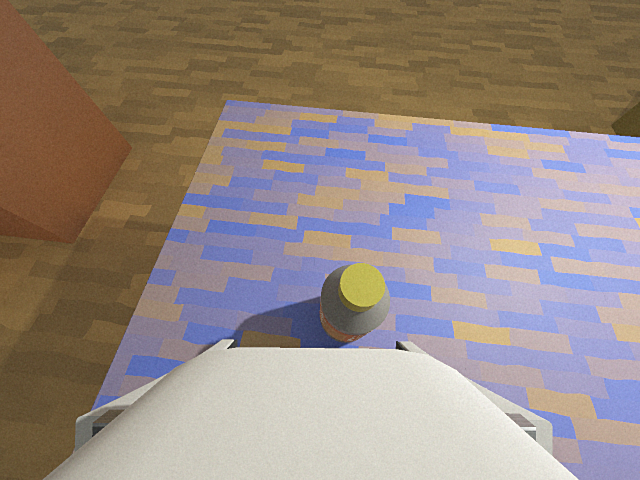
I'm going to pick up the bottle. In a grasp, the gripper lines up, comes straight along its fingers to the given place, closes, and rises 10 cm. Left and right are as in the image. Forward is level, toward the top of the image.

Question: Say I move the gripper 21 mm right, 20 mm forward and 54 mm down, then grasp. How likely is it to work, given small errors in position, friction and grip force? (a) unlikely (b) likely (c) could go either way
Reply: a
